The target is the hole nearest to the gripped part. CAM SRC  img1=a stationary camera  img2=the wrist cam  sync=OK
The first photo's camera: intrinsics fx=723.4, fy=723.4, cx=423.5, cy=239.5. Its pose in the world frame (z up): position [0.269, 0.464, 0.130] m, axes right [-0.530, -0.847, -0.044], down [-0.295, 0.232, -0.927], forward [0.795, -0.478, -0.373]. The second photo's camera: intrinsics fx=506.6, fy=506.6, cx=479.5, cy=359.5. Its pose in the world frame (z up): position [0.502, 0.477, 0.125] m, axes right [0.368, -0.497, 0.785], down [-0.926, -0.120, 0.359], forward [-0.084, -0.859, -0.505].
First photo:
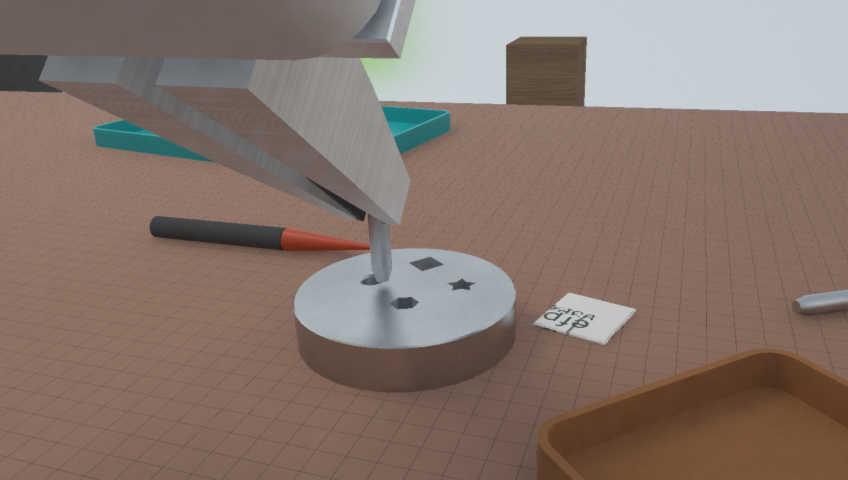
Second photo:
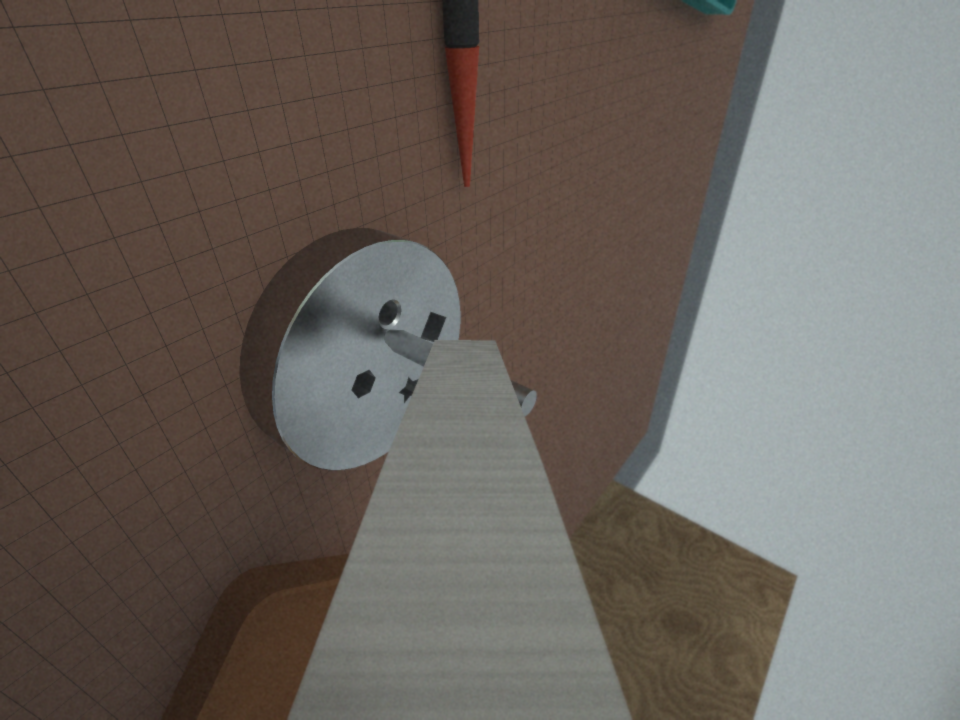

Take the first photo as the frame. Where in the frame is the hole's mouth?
[371, 279]
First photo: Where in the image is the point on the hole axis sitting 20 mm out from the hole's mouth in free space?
[368, 229]
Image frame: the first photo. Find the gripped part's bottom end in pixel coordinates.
[382, 279]
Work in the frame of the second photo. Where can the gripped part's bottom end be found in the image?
[389, 336]
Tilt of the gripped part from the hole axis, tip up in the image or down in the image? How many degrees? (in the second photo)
0°
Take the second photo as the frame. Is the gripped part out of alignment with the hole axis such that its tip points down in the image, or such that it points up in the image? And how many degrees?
0°
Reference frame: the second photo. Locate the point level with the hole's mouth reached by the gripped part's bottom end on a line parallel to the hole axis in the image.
[385, 334]
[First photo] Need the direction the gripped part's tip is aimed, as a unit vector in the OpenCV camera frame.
[0.04, 0.93, 0.37]
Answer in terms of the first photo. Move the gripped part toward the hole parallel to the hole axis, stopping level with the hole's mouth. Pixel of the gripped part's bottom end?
[383, 285]
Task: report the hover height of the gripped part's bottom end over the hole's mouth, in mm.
2
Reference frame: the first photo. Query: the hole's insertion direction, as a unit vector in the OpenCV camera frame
[0.04, 0.93, 0.37]
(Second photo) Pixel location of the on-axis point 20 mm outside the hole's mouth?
[436, 335]
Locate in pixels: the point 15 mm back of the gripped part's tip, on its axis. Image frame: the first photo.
[380, 241]
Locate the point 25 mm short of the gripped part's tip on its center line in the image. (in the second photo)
[448, 364]
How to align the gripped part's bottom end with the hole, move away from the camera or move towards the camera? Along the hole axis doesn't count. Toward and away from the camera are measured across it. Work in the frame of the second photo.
towards
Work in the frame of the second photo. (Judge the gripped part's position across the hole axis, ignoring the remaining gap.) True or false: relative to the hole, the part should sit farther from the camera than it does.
False
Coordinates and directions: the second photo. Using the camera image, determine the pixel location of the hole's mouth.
[390, 314]
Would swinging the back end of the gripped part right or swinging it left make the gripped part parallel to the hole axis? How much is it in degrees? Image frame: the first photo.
0°
